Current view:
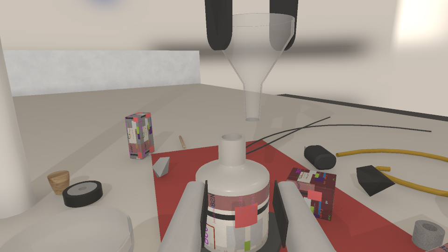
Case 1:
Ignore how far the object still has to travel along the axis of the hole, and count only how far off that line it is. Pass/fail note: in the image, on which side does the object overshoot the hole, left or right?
Right
